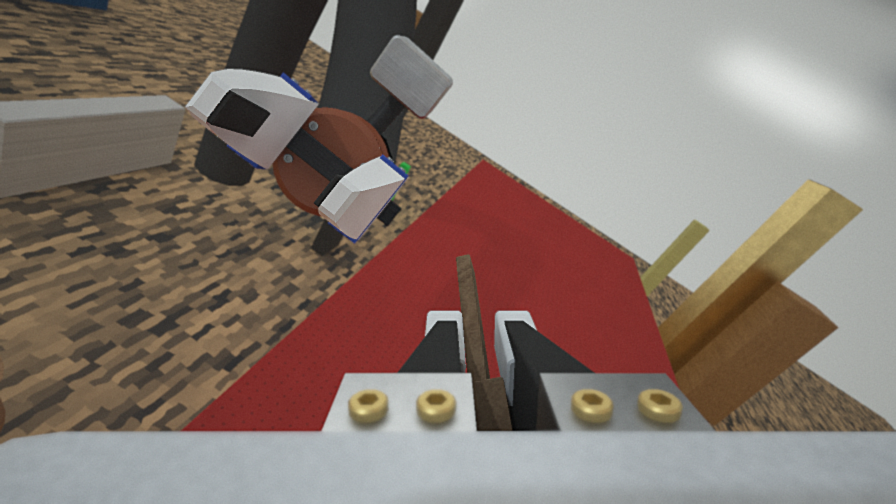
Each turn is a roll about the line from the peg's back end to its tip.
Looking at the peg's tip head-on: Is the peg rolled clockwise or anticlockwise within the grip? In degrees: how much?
clockwise, 14 deg
